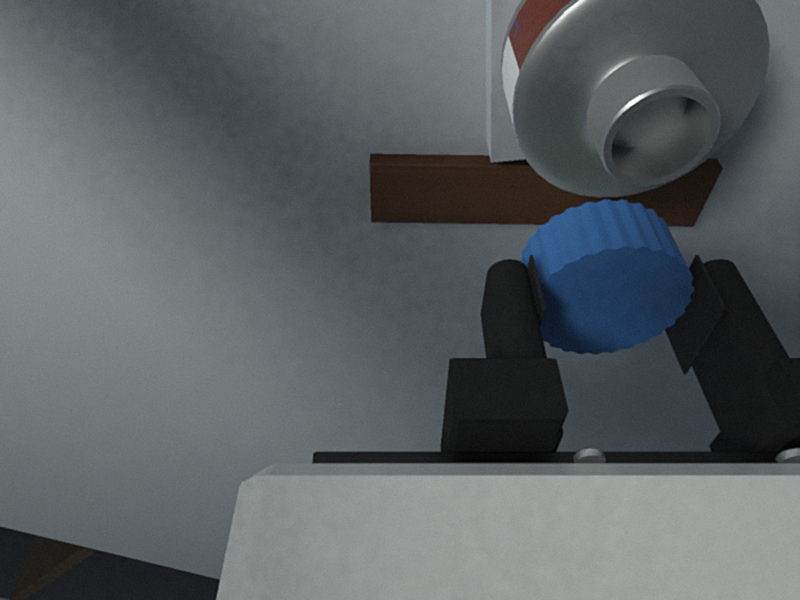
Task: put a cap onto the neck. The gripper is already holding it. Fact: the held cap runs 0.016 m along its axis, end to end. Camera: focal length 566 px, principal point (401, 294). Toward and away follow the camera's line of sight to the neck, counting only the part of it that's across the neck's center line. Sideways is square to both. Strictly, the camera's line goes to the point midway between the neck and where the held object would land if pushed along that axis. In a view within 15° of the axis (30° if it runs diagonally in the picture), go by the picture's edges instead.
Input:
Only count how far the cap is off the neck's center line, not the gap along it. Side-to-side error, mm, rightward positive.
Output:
-26 mm
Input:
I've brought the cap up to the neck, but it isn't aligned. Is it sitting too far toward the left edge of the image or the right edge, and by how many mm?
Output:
The left edge, 26 mm
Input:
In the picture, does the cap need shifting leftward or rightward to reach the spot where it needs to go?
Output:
It needs shifting rightward.
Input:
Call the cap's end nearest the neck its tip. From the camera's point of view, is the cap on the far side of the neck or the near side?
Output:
The far side
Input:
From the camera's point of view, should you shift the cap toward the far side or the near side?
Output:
The near side
